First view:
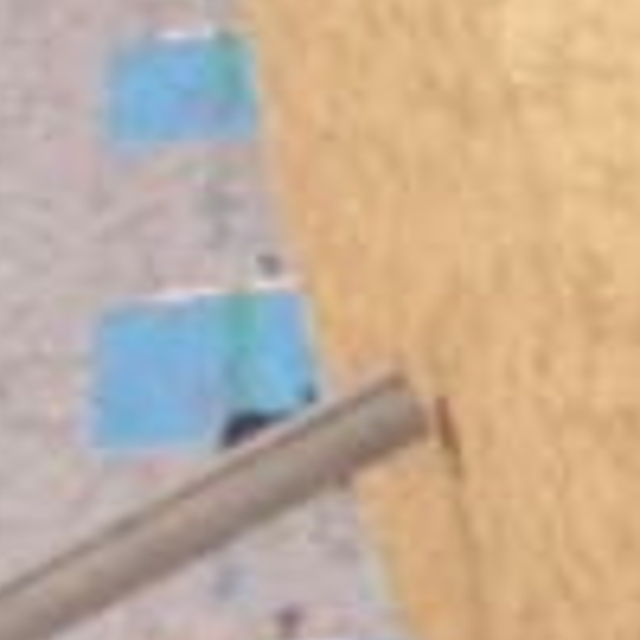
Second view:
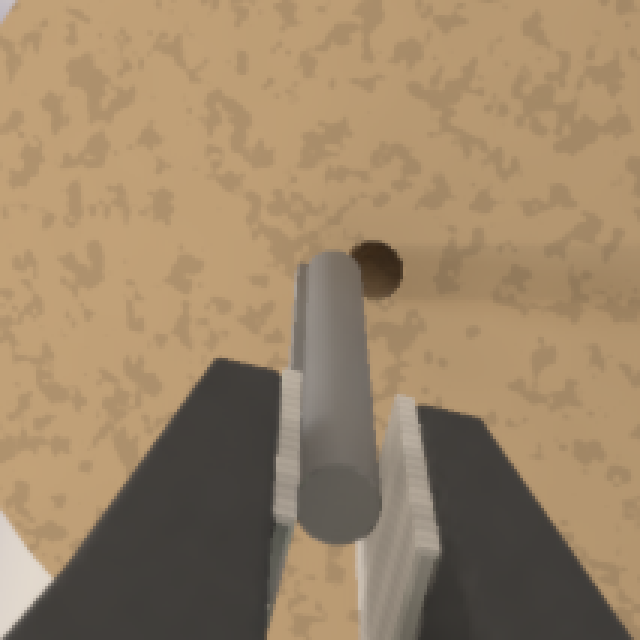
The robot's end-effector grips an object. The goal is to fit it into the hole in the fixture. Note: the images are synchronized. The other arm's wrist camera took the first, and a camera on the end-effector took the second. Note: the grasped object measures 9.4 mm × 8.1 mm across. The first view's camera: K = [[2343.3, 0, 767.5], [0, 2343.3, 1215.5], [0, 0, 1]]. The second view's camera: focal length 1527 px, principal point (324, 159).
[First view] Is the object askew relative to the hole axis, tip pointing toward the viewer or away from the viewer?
toward
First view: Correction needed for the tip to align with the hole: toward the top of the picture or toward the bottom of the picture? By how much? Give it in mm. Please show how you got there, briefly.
Tip at (416, 399), hole at (449, 440)
Gap along the axis ≈ 2.8 mm
Pushed straight in, it lands at (439, 393)
Its miss has a component of 48.3 px toward the top of the picture
Scale that way ≈ 9.39 px/mm
Offset = 48.3 / 9.39 = 5.1 mm
Answer: down, 5.1 mm
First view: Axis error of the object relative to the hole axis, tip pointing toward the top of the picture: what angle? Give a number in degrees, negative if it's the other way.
13
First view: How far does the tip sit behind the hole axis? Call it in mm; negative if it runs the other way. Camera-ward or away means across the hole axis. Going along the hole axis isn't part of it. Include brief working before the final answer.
The first view: tip at (416, 399), hole at (449, 440)
The second view: tip at (332, 276), hole at (373, 270)
Let g be the gap along the axis, d the offset away from the first view's camera, and s the offset downward in the first view
s ≈ -5.1 mm
In the first view it looks 2.3 mm out along the axis: 0.98 g + 0.22 d = 2.3
In the second view it looks -2.9 mm across the axis (down is positive): 0.97 d + 0.22 s = -2.9
Solving: g = 2.8 mm, d = -1.8 mm
Answer: -1.8
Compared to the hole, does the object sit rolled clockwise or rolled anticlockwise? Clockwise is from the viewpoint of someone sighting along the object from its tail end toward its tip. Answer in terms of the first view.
clockwise
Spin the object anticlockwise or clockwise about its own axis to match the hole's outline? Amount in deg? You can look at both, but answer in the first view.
anticlockwise, 10 degrees
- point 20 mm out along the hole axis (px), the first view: (280, 484)
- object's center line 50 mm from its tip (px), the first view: (24, 610)
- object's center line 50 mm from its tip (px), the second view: (335, 387)
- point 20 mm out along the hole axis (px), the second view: (336, 299)
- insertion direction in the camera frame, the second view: [0.28, -0.12, 0.95]
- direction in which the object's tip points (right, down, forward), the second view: [0.00, -0.18, 0.98]
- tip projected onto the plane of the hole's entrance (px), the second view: (338, 273)
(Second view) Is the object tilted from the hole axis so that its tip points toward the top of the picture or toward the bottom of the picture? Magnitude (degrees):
up, 3 degrees
